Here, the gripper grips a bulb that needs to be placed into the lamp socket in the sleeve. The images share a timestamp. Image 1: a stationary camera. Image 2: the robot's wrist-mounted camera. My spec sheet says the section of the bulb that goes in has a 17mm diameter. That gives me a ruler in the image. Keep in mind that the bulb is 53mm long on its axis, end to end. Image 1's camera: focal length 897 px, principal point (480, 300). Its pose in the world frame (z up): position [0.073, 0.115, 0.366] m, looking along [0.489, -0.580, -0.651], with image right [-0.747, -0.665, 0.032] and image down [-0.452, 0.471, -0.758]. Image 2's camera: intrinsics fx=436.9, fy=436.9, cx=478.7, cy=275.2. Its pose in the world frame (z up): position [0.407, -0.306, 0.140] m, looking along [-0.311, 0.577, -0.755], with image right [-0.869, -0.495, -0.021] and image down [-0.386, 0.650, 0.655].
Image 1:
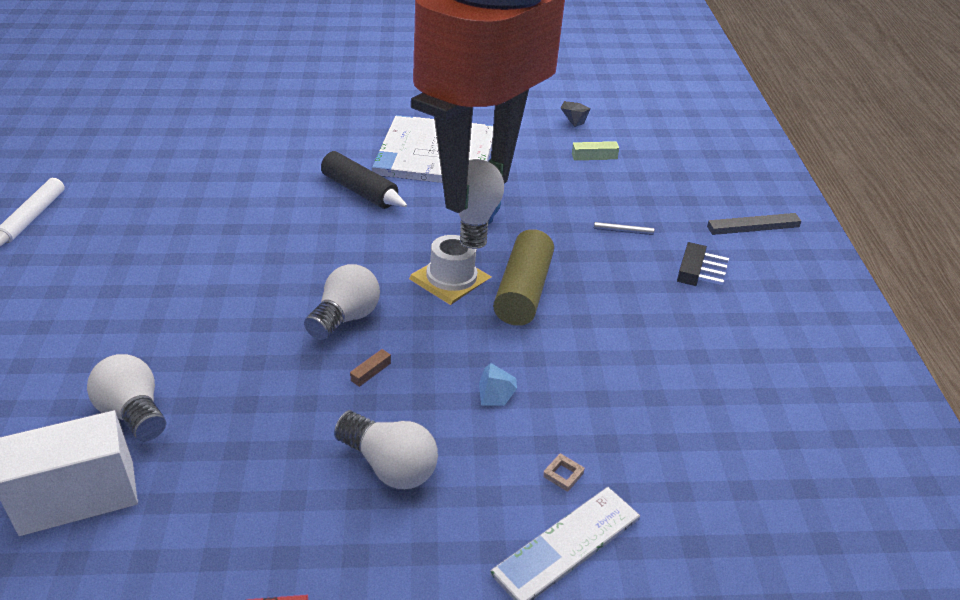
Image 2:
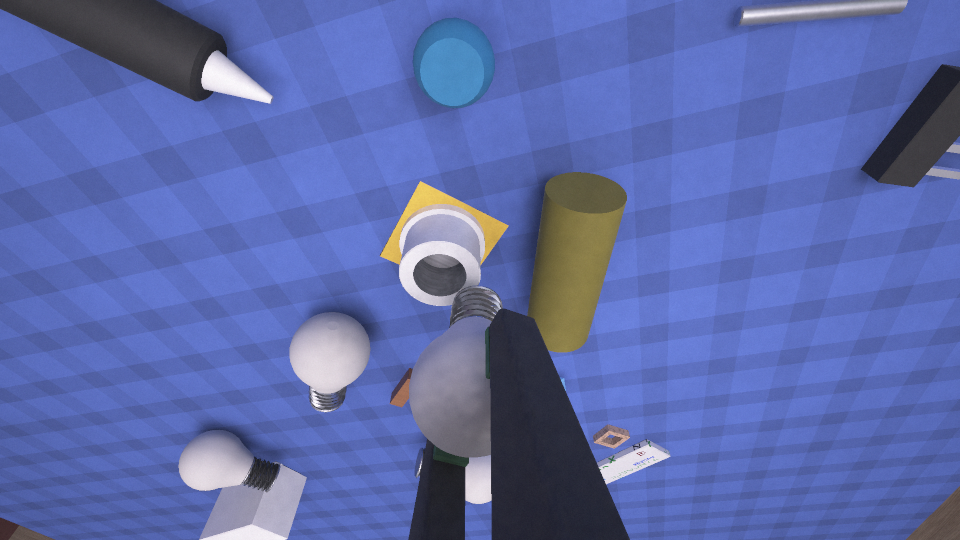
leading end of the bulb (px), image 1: (473, 242)
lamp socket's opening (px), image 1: (453, 247)
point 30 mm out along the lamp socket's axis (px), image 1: (457, 205)
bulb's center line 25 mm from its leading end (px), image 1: (475, 205)
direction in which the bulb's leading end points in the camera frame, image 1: [-0.05, 0.84, 0.54]
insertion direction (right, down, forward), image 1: [-0.08, 0.79, 0.61]
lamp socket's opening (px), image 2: (439, 275)
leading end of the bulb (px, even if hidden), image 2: (477, 304)
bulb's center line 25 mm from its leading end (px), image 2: (474, 357)
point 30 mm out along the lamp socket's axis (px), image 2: (434, 339)
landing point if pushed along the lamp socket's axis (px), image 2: (477, 287)
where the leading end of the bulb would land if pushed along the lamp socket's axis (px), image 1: (472, 255)
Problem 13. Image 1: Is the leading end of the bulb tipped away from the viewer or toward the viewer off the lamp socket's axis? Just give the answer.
toward
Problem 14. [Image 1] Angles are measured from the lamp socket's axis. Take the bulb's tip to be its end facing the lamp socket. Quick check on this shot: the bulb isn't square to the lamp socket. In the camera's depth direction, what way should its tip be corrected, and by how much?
Away from the camera, 4.6°
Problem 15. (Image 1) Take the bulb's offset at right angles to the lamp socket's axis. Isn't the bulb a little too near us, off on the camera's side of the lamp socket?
Yes
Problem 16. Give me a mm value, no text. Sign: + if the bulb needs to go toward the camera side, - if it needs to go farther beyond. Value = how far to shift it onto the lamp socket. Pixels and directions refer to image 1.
-7
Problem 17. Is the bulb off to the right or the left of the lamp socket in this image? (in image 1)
The right
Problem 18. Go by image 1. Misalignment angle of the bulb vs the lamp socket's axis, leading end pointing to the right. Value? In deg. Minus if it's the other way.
2.0
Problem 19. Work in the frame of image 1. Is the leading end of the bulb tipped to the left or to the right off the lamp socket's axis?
right
